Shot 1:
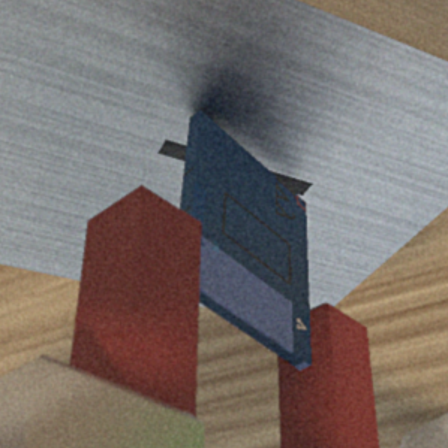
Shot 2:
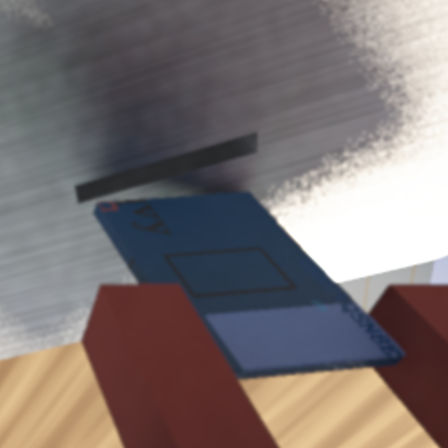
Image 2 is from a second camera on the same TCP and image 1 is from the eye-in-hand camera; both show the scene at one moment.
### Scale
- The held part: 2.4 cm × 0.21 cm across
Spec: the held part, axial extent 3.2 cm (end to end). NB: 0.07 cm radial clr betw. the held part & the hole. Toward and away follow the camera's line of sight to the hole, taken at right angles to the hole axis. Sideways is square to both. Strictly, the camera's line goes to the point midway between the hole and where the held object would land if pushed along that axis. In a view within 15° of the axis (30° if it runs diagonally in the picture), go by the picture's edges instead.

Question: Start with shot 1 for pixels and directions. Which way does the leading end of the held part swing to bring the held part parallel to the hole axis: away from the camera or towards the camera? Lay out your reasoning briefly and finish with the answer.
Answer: If it were straight, the held part would be seen about 50° from end-on
It's seen about 41° from end-on
Its tail end leans 50 - 41 = 9° towards the camera, so its leading end points away from the camera
Answer: towards

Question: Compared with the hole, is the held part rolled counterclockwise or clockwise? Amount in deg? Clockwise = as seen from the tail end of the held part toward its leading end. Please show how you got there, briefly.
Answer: Across its leading end, its midline runs from x=246, y=164 to x=256, y=157
Matched to the hole, that would run from x=248, y=166 to x=254, y=156
So it's rolled about 22° clockwise
Answer: clockwise, 22°

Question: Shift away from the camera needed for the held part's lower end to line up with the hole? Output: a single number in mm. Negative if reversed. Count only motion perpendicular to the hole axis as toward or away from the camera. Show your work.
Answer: Shot 1: leading end at x=251, y=161, hole at x=237, y=169
Shot 2: leading end at x=170, y=201, hole at x=163, y=169
Let g be the gap along the axis, d the offset away from shot 1's camera, and s the offset to the right in shot 1
s ≈ 2.1 mm
In shot 1 it looks -1.1 mm out along the axis: 0.77 g + 0.64 d - 0.01 s = -1.1
In shot 2 it looks 4.6 mm out along the axis: 0.61 g - 0.79 d + 0.08 s = 4.6
Solving: g = 2.0 mm, d = -4.1 mm
Answer: 4.1

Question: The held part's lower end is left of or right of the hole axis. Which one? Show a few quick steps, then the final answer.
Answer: Leading end at x=251, y=161, hole at x=237, y=169
Gap along the axis ≈ 2.0 mm
Pushed straight in, it lands at x=250, y=151
Its miss has a component of 13.5 px right
Scale that way ≈ 6.43 px/mm
Offset = 13.5 / 6.43 = 2.1 mm
Answer: right
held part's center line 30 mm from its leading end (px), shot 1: x=246, y=315
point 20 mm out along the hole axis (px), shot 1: x=240, y=276
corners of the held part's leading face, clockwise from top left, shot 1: x=189, y=116, x=200, y=108, x=306, y=201, x=296, y=207
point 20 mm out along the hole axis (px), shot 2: x=220, y=251
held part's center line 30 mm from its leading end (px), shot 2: x=294, y=356
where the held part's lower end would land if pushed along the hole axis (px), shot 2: x=166, y=194
